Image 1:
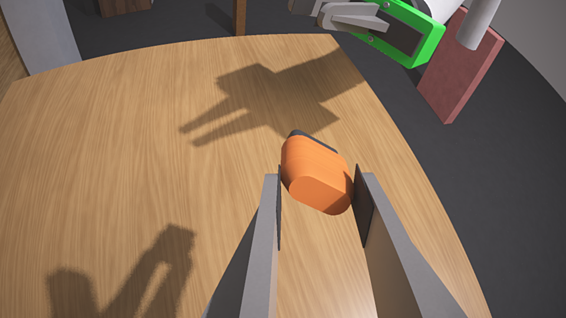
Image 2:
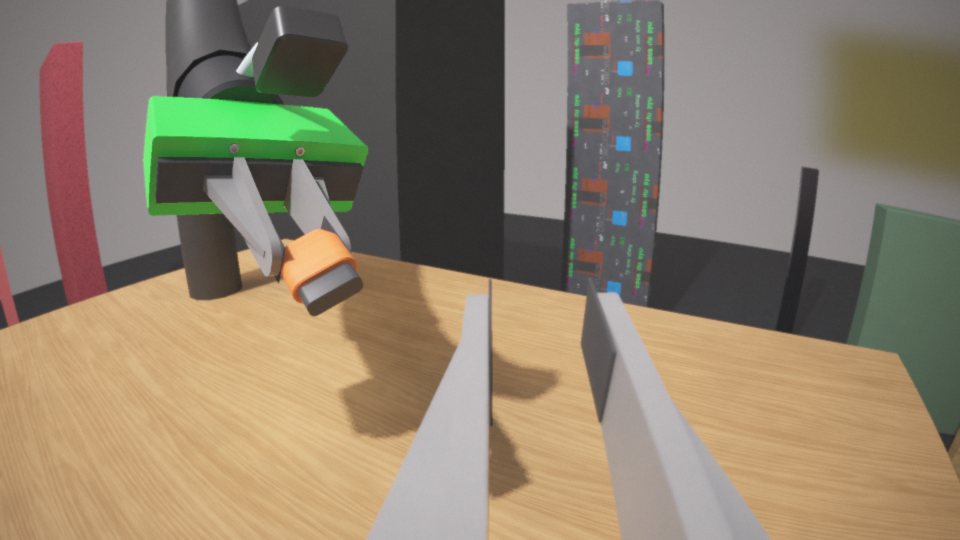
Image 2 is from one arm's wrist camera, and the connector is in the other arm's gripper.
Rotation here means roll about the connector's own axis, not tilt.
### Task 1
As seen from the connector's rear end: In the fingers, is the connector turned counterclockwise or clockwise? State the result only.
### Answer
clockwise
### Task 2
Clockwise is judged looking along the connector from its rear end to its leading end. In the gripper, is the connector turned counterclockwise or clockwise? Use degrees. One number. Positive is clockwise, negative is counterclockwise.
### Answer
31
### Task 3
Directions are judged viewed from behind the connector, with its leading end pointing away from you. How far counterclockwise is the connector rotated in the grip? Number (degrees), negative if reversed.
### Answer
-31
